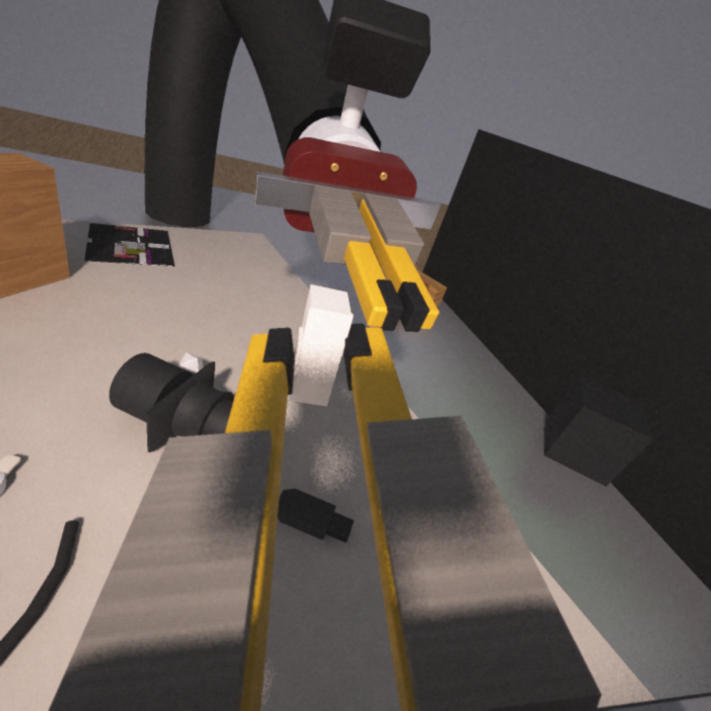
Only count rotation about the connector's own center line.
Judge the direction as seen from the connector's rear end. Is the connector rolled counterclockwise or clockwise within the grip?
Clockwise
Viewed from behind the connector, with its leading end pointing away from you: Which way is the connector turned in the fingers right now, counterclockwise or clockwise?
Clockwise
